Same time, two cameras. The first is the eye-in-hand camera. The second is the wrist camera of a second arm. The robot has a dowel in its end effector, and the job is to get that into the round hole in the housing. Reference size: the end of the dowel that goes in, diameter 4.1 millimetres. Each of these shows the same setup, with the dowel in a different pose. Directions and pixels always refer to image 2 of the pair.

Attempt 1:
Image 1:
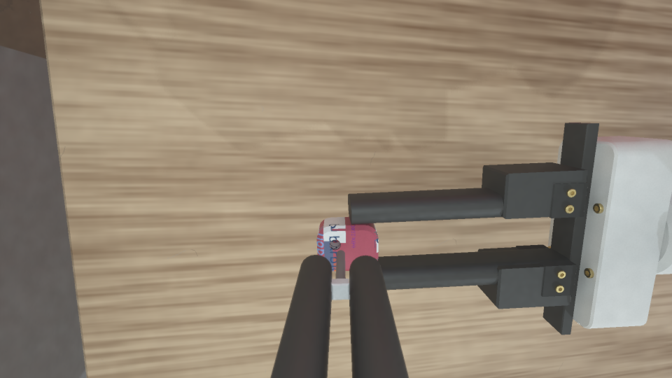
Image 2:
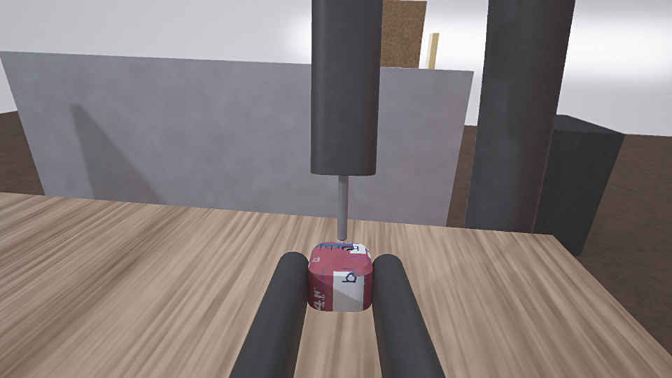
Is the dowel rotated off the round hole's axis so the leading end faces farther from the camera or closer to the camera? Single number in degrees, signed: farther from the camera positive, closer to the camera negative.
-0.8

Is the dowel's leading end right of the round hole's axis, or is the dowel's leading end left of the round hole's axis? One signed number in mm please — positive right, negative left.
-2.5

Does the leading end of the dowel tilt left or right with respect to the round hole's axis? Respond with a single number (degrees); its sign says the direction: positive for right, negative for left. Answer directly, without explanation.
0.0

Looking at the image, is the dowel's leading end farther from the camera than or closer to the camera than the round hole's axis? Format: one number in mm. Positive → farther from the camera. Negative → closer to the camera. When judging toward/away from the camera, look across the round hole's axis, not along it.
-2.7
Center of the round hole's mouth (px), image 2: (348, 248)

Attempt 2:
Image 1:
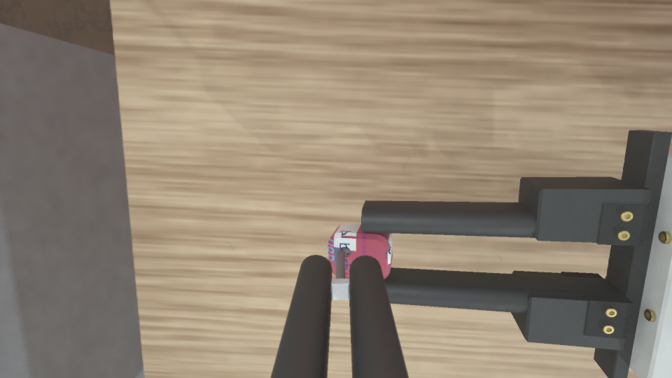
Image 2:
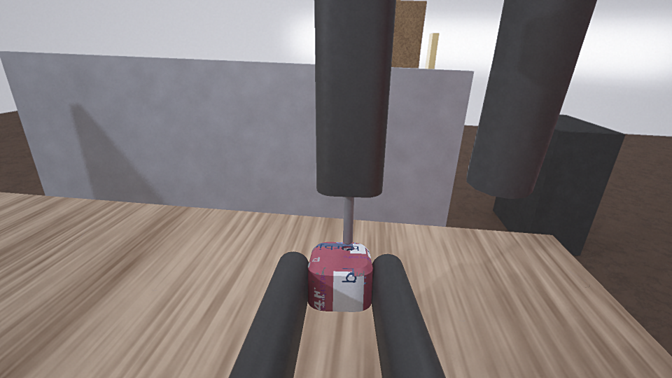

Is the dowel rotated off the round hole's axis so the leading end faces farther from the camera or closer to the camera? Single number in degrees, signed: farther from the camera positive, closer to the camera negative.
+12.3

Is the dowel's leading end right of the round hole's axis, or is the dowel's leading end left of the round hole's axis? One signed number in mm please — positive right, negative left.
-0.2

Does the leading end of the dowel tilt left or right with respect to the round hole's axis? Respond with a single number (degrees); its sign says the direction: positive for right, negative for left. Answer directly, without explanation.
-0.2

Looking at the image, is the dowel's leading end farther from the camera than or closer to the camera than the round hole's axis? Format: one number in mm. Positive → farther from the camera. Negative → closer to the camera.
+1.8
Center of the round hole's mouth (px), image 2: (348, 248)

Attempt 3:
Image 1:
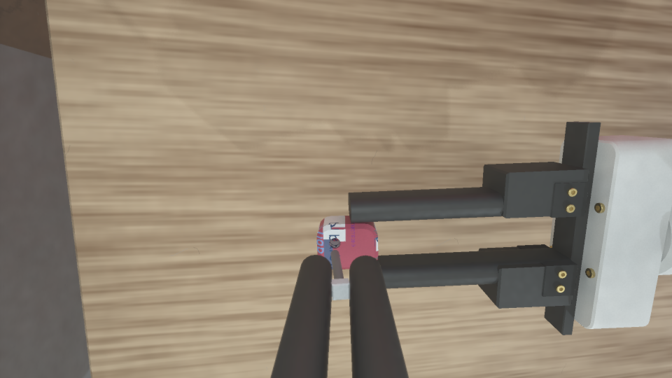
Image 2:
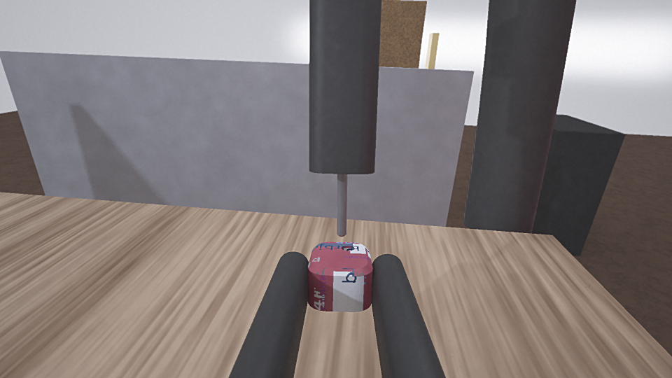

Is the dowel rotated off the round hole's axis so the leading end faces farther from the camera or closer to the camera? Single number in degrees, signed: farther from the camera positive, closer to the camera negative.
+4.9

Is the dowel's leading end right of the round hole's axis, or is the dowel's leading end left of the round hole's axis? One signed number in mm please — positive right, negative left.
-2.8

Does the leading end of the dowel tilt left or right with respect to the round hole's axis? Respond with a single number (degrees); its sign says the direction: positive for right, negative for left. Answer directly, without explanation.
+0.4
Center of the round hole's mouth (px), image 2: (348, 248)

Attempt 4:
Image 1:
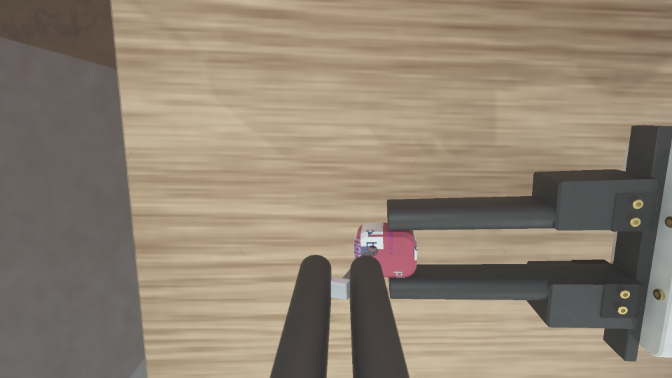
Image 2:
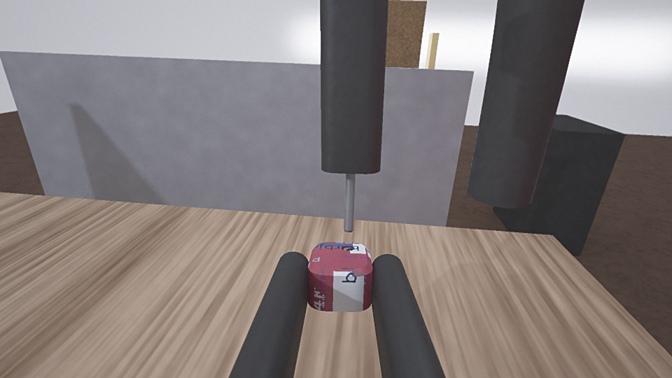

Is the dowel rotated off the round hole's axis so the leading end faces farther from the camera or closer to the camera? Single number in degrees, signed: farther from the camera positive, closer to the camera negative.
-14.4

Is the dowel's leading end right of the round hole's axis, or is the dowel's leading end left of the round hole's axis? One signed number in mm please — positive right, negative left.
0.0

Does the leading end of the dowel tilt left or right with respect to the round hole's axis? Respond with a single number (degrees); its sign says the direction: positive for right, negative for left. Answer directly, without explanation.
-0.8

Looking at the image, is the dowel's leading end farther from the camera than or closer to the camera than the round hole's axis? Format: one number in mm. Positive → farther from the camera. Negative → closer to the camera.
+2.4
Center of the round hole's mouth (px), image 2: (348, 248)
